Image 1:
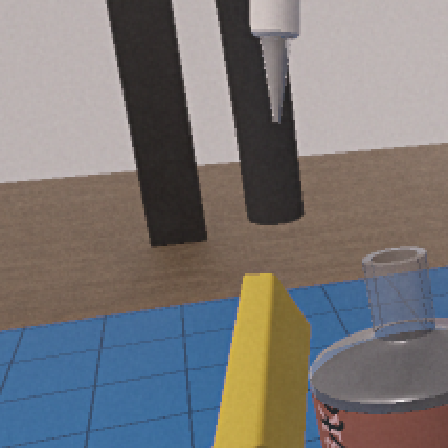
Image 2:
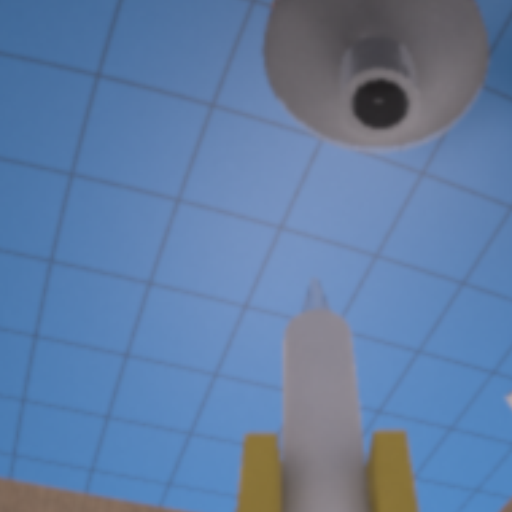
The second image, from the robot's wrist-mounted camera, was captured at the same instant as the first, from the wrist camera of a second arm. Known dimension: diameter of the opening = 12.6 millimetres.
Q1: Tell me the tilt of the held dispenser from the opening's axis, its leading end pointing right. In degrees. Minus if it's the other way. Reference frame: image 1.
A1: -10
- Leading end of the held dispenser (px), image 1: (276, 122)
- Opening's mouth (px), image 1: (394, 256)
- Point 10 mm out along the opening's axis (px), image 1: (388, 219)
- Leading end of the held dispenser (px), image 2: (314, 280)
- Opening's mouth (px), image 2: (380, 104)
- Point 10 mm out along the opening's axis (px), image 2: (381, 124)
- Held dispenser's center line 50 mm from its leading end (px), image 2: (322, 448)
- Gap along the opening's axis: 38.1 mm
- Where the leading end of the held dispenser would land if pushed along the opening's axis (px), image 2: (321, 180)
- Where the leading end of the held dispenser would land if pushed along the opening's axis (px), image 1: (304, 270)
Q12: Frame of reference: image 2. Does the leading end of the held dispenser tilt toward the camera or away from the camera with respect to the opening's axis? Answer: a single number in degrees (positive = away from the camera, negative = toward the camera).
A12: 9
